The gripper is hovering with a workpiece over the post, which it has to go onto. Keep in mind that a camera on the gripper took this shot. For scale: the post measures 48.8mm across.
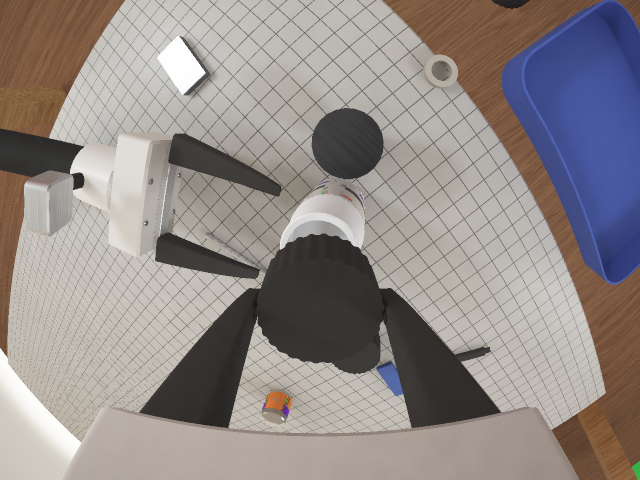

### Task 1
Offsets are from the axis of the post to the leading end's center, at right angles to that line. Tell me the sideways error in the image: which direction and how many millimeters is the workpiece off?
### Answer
Right, 6.5 mm
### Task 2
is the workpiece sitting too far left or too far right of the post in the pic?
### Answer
too far right
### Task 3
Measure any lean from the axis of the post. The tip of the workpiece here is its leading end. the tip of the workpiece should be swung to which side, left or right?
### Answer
right
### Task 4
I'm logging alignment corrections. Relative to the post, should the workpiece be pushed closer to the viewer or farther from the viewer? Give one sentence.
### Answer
It should be pushed closer to the viewer.
